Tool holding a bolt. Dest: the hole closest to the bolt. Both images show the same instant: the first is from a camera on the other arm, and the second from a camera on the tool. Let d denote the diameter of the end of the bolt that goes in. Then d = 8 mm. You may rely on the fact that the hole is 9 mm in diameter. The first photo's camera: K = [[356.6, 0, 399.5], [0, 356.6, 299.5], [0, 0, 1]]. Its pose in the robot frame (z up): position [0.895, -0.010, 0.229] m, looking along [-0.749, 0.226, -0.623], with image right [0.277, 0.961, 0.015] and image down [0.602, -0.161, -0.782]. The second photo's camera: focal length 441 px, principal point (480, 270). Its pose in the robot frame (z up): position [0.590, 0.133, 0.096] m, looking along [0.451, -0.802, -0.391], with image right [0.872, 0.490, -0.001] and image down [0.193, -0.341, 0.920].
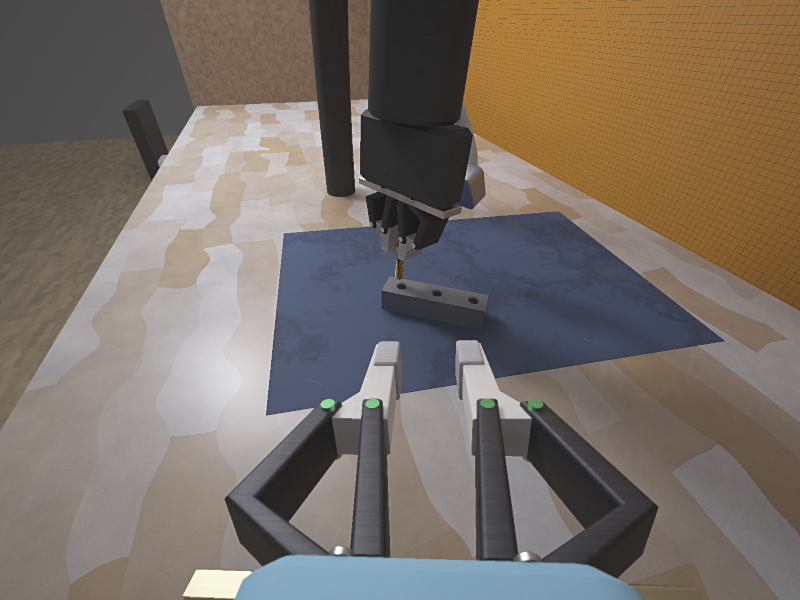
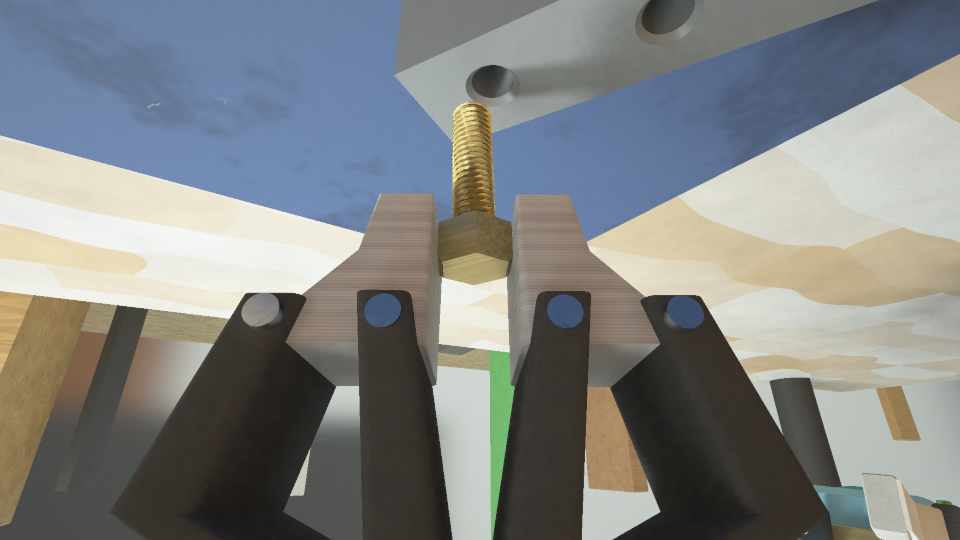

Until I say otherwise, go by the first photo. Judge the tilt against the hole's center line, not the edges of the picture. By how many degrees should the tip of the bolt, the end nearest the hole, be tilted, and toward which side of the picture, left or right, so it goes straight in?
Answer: 3° to the right

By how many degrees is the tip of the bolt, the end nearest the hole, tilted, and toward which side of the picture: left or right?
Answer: 3° to the left

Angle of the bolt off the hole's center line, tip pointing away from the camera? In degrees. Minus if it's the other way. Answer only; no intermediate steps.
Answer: -1

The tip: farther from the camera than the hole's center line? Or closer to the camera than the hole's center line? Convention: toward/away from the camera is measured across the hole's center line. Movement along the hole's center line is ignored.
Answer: Farther

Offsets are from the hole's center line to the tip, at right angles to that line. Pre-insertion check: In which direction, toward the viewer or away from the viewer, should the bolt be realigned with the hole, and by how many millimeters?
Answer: Toward the viewer, 3.0 mm
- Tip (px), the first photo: (398, 277)
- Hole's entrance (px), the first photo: (402, 286)
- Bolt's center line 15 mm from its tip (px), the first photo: (400, 264)
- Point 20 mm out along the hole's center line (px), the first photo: (402, 268)
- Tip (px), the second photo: (471, 115)
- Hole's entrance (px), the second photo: (492, 86)
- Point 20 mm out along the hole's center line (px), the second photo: (493, 164)
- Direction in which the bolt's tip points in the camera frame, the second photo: [-0.02, -0.90, 0.44]
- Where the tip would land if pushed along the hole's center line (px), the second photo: (472, 86)
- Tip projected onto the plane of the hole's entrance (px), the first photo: (398, 284)
